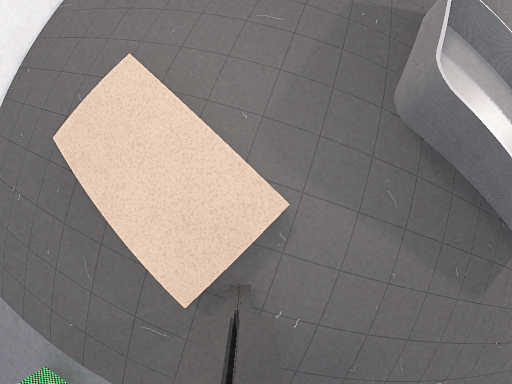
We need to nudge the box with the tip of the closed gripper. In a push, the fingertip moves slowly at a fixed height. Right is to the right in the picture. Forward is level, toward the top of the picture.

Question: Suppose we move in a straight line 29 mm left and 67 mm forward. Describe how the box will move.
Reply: It slides, and turns counterclockwise by about 10° (seen from above).
